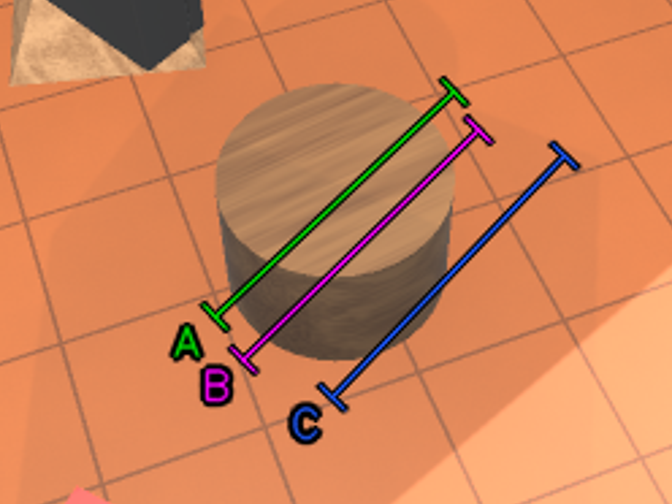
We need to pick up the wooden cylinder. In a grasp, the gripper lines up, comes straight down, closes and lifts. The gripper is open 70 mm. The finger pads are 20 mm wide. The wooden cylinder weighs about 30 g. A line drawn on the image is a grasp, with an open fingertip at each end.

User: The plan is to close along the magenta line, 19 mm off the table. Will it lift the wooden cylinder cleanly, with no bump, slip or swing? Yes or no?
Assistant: Yes
